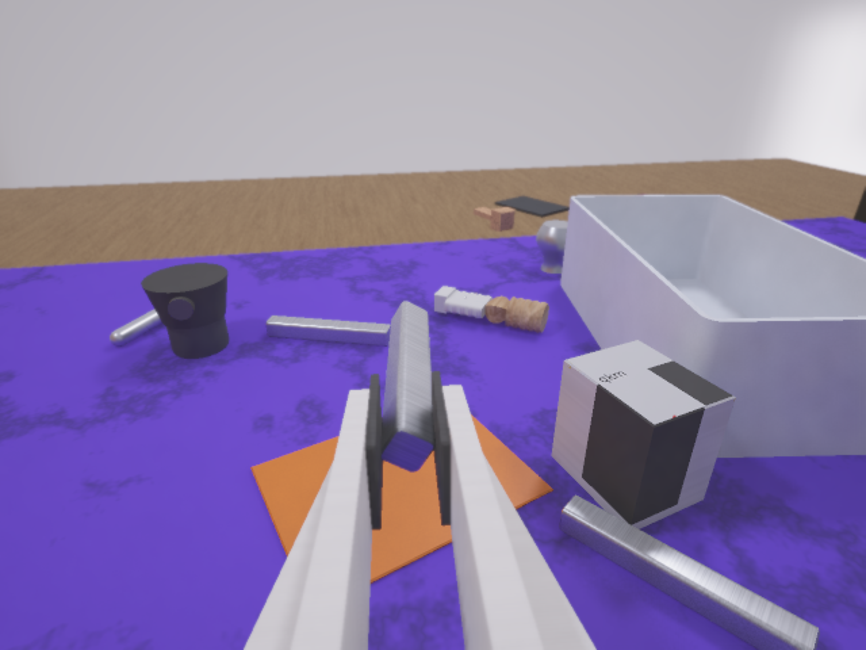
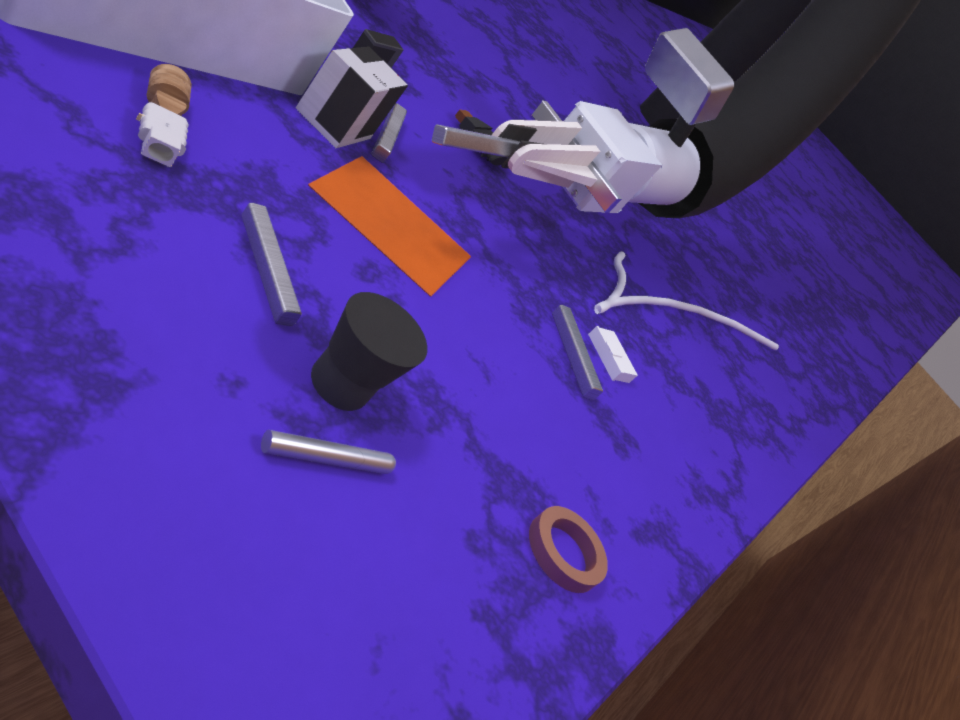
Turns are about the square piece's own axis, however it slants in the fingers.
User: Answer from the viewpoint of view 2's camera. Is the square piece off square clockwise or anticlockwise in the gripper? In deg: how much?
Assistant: Anticlockwise, 31°
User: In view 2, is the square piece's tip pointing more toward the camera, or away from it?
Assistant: Toward
